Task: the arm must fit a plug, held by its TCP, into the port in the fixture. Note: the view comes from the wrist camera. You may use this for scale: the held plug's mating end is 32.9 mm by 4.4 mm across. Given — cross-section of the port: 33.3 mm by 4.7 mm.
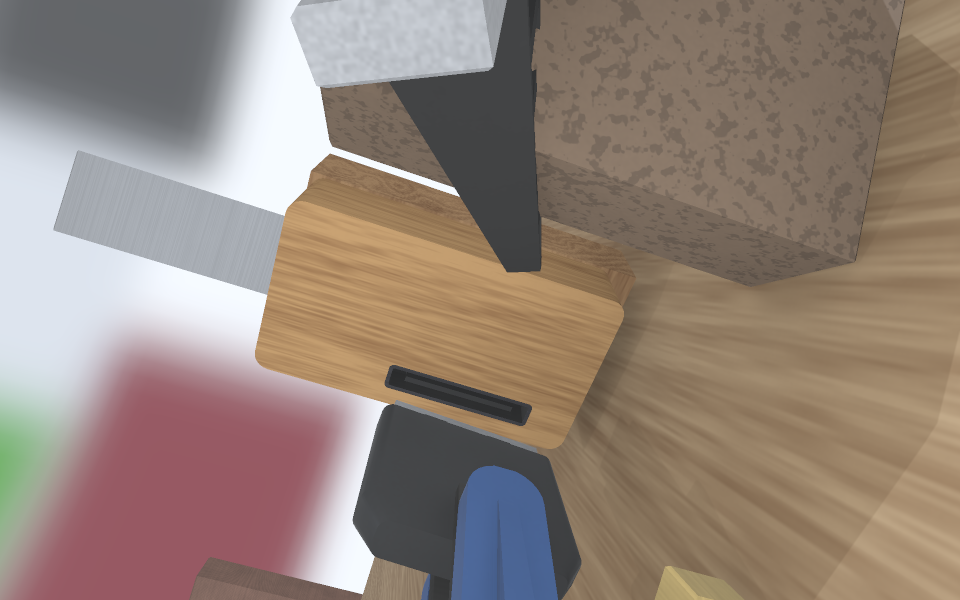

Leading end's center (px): (463, 432)
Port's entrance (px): (458, 396)
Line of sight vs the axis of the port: 33 degrees
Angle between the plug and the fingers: 11 degrees
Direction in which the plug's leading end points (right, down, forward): [-0.05, -0.24, 0.97]
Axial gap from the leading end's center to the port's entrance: 11 mm
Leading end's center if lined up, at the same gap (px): (456, 425)
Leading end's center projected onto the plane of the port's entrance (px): (465, 402)
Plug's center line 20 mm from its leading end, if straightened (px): (460, 496)

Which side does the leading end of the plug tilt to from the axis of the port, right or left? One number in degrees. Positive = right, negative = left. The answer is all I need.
-2

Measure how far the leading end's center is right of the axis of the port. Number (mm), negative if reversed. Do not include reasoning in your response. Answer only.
2

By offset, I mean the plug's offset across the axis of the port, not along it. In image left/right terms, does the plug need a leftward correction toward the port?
Yes

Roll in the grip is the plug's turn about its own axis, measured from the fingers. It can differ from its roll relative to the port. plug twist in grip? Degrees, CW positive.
+3°

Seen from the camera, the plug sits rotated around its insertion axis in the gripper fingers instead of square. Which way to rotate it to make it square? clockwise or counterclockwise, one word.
counterclockwise

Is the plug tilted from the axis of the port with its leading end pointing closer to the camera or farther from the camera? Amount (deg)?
Farther, 11 degrees

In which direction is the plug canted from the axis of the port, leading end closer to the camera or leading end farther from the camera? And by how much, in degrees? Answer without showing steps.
Farther, 11 degrees

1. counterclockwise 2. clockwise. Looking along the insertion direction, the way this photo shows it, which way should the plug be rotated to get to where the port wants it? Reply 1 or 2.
1

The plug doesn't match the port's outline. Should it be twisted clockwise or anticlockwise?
anticlockwise

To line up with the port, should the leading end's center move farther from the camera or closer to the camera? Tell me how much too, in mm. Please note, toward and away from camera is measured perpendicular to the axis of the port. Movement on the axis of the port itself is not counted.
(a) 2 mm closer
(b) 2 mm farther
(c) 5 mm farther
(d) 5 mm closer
a
